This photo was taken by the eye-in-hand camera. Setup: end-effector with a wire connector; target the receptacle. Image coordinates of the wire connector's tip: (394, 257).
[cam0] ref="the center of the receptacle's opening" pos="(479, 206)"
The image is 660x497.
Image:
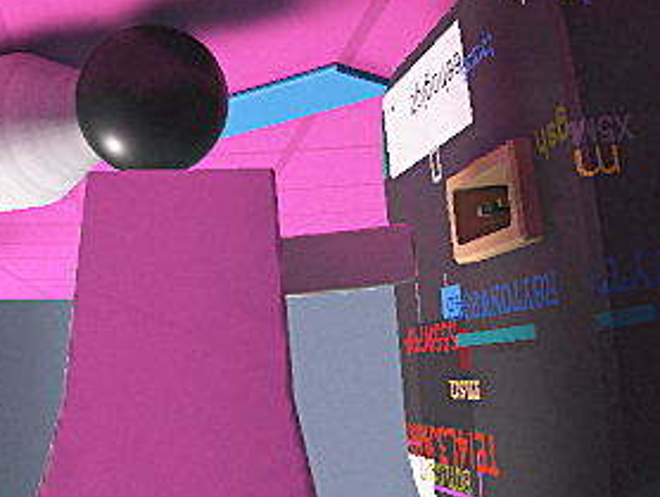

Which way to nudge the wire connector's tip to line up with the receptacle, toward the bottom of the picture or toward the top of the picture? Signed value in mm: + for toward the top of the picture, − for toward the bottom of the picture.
+4.0
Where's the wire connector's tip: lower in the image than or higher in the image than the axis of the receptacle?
Lower
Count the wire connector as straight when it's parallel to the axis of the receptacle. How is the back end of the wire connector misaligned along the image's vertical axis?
Tilted down
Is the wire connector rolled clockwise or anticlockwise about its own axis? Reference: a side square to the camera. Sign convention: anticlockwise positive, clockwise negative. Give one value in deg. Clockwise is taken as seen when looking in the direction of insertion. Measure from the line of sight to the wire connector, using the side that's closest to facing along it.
+3
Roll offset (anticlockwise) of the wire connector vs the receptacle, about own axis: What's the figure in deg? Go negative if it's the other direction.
-1
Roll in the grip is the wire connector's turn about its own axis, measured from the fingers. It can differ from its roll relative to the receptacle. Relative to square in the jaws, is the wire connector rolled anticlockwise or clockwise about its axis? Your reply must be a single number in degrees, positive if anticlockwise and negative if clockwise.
-29
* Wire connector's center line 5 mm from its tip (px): (340, 264)
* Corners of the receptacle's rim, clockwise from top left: (451, 190), (503, 159), (512, 225), (457, 246)
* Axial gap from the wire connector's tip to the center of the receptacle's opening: 8.3 mm
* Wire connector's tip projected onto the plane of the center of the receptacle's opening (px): (479, 249)
